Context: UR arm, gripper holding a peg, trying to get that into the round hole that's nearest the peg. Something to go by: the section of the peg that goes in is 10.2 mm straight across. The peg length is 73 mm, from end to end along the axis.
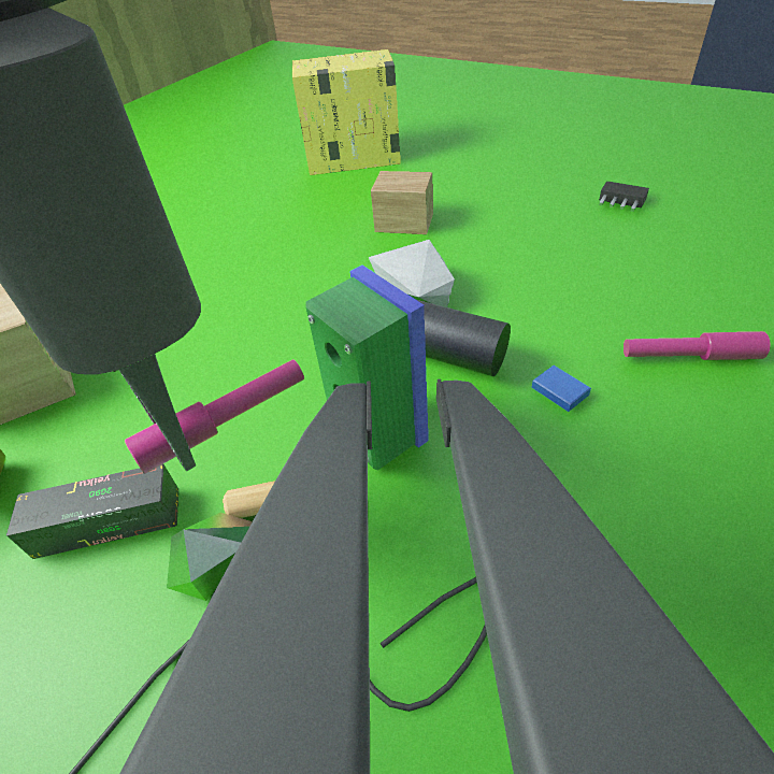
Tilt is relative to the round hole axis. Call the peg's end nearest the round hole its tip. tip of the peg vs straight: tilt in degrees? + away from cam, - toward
-2°
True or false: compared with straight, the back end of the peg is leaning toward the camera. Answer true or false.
false
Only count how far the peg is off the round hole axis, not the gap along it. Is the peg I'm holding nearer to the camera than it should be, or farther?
It's farther than it should be.
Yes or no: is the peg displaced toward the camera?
No
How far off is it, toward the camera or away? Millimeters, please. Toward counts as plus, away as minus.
-7.7 mm
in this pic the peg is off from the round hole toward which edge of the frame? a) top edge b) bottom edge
a
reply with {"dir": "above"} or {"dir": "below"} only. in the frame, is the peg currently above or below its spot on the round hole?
{"dir": "above"}
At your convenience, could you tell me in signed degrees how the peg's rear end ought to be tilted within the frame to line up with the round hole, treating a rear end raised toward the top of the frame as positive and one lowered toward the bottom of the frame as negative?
-2°
